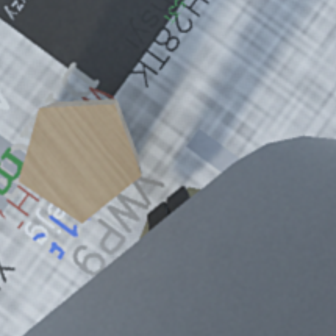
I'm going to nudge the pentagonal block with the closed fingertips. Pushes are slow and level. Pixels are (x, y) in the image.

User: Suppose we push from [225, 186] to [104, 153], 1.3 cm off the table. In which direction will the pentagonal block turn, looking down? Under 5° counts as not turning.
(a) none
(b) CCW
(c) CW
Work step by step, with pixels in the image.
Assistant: In the image, it goes mostly left.
The center of mass is at [83, 150].
The push's line passes through the center of mass.
Pushing left, through the center of mass, slides it with almost no turn.
Answer: a
